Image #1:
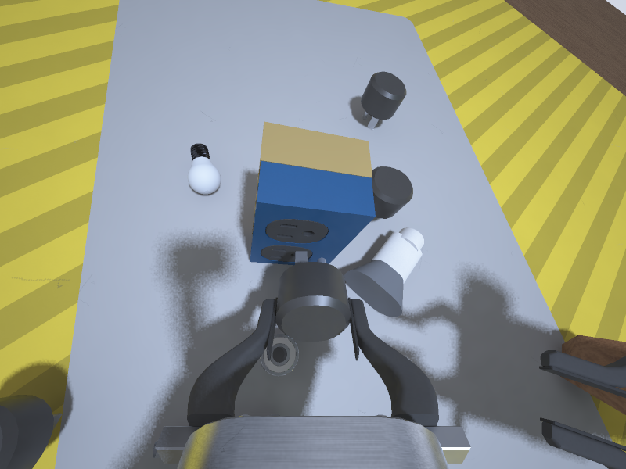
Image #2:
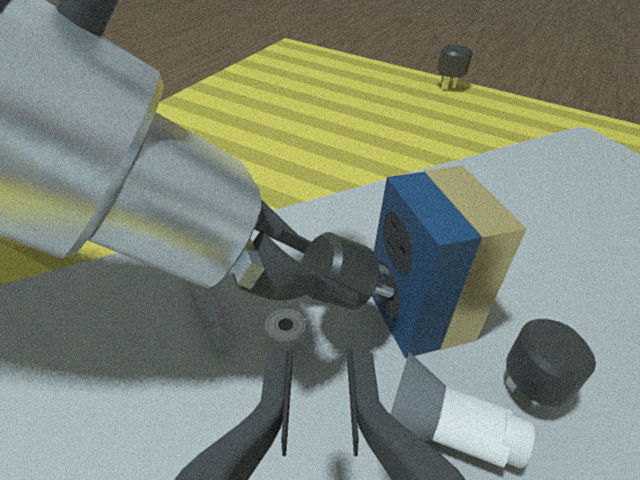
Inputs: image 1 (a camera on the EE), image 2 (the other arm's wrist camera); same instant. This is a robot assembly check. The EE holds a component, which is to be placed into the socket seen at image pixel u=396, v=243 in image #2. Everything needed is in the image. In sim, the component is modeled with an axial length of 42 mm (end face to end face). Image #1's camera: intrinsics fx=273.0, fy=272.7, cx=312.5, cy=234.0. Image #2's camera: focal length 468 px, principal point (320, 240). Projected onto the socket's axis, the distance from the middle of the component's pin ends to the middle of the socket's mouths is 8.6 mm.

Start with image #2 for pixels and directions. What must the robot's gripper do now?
Swing the component's tail end 24.0° down in the image and 20.1° away from the camera, pivoting on its tip. Roll it 14.0° clockwise, as seen from its tail end. Shift the component 19.5 mm up in the image and 4.6 mm towards the camera. Then slide it straight in.
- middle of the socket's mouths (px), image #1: (296, 232)
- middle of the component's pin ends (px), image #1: (311, 260)
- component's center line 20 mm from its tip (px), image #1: (312, 287)
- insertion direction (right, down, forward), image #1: [0.00, -0.91, 0.41]
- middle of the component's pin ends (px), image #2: (385, 286)
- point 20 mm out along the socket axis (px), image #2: (359, 250)
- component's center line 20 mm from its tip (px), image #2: (353, 275)
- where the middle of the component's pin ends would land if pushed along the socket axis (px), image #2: (401, 283)
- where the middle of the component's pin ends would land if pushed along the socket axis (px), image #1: (311, 246)
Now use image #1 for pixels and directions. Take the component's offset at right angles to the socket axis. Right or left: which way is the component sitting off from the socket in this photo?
right
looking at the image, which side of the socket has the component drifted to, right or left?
right
